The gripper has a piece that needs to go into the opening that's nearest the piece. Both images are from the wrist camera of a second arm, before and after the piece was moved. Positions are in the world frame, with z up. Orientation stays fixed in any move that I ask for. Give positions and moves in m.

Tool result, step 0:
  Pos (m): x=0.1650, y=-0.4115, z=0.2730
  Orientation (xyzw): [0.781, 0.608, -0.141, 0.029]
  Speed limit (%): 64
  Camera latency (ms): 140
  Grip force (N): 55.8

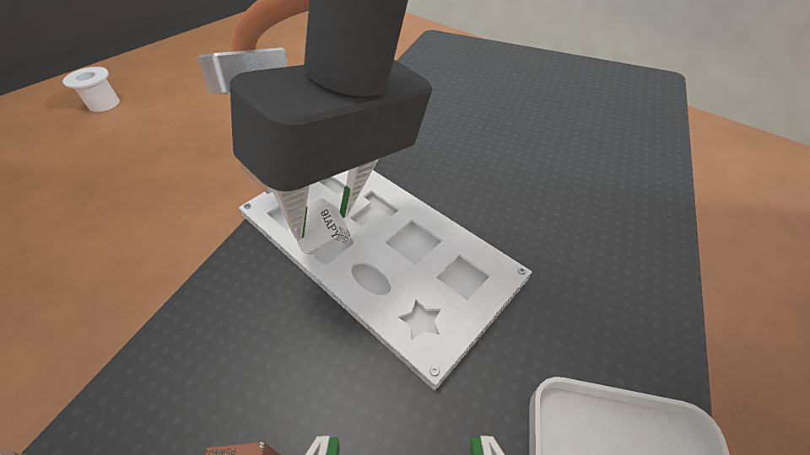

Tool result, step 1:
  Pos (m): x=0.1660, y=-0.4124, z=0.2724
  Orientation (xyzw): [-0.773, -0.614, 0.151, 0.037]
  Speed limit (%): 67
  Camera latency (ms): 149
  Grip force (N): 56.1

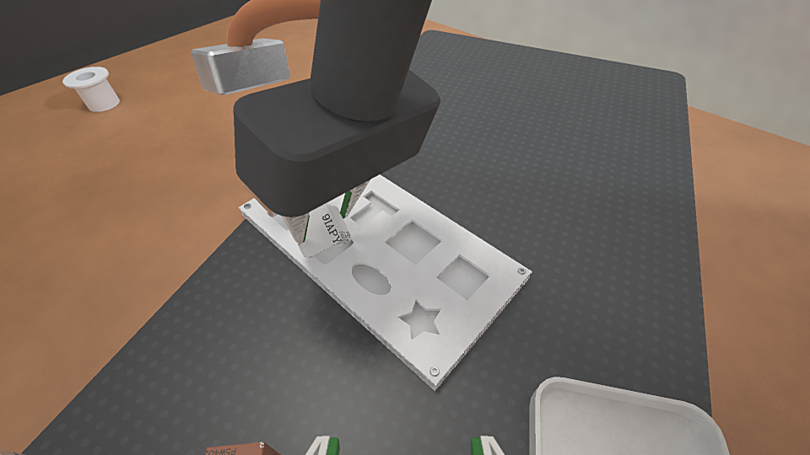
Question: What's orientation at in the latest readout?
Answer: [-0.773, -0.614, 0.151, 0.037]
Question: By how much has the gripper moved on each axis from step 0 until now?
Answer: x=0.0010, y=-0.0009, z=-0.0006
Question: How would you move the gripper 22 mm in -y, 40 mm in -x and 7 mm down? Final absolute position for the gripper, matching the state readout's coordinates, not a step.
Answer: x=0.1260, y=-0.4344, z=0.2654
